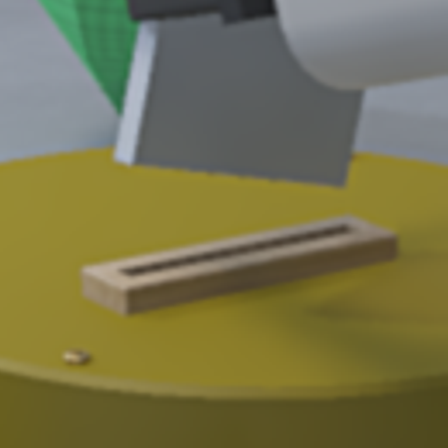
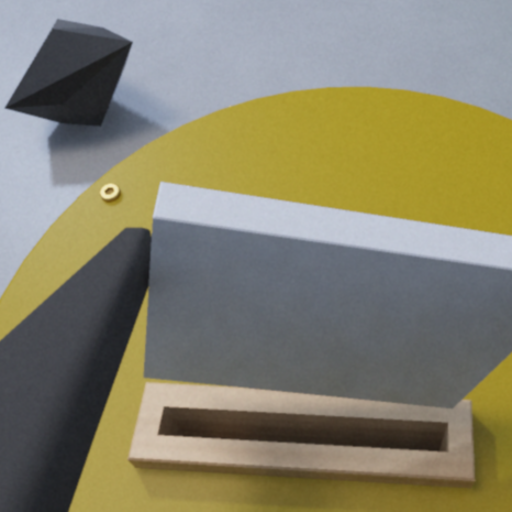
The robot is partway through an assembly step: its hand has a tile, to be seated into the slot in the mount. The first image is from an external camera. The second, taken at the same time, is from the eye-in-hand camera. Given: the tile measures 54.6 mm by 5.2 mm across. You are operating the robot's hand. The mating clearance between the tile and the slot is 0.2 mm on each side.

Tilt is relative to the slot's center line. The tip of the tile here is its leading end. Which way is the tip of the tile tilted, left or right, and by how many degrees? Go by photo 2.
Left, 15 degrees
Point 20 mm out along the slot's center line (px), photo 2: [295, 392]
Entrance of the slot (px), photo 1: [240, 250]
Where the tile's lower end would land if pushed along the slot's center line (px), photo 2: [310, 407]
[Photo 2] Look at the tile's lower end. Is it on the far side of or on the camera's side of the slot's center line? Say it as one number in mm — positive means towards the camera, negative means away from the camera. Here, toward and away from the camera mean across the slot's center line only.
-3.7
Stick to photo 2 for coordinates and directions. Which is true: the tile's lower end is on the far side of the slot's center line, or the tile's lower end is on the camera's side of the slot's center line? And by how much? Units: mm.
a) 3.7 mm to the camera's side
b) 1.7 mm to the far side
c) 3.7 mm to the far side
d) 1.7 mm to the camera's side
c
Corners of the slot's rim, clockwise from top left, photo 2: [163, 406], [448, 422], [448, 452], [157, 435]
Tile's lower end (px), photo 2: [305, 379]
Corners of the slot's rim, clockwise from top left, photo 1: [115, 270], [345, 223], [363, 230], [131, 277]
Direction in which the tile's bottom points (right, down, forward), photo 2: [-0.25, 0.60, 0.76]
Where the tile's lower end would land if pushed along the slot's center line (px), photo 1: [231, 244]
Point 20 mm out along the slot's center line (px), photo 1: [240, 154]
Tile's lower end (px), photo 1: [231, 174]
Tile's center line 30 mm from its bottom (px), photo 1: [260, 27]
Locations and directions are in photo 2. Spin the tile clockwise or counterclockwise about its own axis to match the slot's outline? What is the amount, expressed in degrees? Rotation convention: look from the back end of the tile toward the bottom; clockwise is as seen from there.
Clockwise, 3°
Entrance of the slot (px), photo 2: [303, 428]
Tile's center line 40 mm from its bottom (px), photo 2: [365, 266]
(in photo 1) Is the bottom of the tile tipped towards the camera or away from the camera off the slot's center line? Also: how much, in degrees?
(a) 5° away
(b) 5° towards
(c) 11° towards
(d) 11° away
c
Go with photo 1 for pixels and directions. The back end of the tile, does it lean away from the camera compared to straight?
Yes
